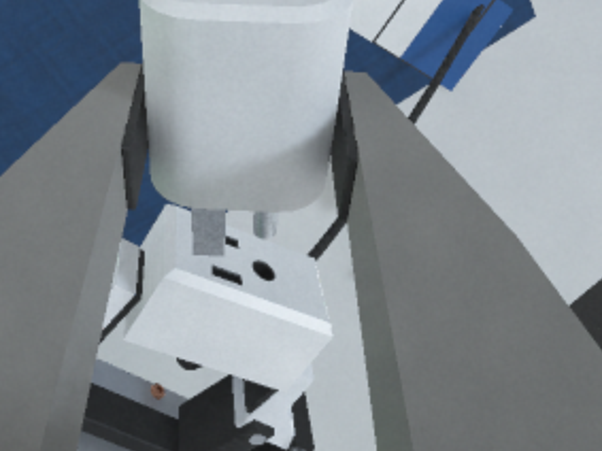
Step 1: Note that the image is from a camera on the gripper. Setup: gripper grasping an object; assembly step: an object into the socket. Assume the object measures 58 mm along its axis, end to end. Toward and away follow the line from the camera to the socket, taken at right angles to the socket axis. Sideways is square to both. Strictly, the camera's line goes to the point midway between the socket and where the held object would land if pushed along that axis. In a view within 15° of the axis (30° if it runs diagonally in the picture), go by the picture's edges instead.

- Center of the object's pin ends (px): [235, 230]
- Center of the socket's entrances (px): [243, 263]
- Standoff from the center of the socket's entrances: 24.5 mm
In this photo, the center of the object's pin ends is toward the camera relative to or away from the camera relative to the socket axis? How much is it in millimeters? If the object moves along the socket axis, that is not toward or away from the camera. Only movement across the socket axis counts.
26.7 mm toward
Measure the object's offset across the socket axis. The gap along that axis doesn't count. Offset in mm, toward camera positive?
26.7 mm
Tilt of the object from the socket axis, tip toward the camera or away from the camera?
Away
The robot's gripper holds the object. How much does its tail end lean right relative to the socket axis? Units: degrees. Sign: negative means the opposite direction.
-21
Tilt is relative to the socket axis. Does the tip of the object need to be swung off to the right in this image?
No.
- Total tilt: 28°
